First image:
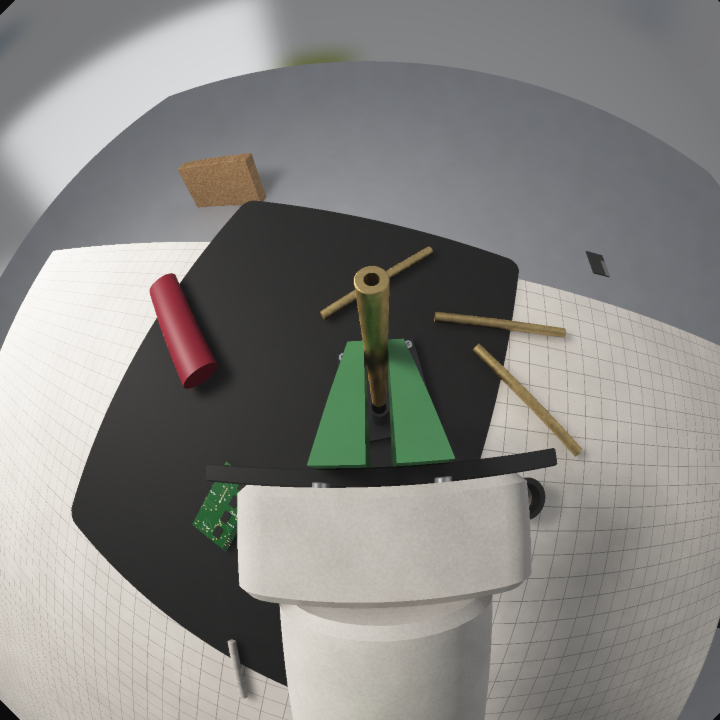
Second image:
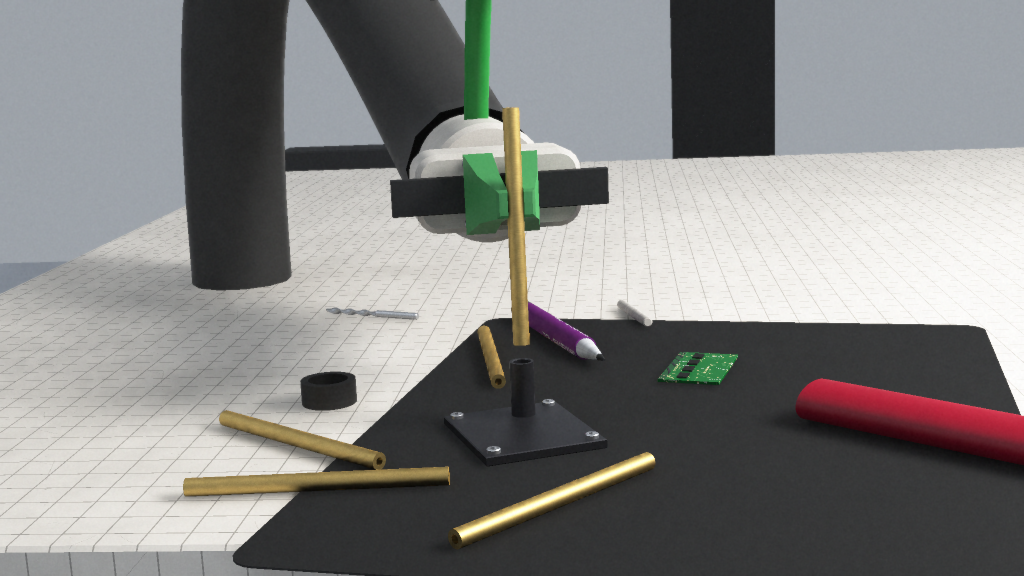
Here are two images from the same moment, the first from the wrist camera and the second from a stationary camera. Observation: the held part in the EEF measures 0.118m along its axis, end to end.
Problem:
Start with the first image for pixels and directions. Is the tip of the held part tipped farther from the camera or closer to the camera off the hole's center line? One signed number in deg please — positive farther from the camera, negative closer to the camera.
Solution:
2.9

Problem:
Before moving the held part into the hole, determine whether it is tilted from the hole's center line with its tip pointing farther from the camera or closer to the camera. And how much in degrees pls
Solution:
farther, 2.9 deg

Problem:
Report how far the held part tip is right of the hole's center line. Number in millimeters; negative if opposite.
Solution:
-0.1

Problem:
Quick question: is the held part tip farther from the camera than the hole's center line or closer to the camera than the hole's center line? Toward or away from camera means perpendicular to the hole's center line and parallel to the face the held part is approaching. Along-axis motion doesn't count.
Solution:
farther

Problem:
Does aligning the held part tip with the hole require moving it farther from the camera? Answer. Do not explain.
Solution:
no
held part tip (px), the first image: (378, 399)
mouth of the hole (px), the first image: (379, 406)
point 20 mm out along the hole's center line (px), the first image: (379, 397)
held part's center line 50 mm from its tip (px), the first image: (377, 372)
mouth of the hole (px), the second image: (521, 361)
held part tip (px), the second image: (521, 344)
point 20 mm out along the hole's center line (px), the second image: (519, 322)
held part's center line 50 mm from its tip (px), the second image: (516, 245)
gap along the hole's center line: 9.3 mm
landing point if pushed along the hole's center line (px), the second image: (522, 361)
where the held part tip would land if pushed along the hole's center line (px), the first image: (379, 404)
